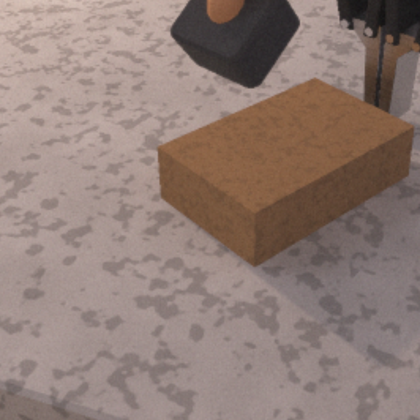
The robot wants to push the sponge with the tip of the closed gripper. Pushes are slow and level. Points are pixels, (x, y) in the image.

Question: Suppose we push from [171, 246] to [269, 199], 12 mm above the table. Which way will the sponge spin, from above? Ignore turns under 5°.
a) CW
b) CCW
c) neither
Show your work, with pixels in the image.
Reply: In the image, it goes mostly right.
The center of mass is at [288, 161].
The push's line passes below the center of mass.
Pushing right, below the center of mass, turns it counterclockwise.
Answer: b
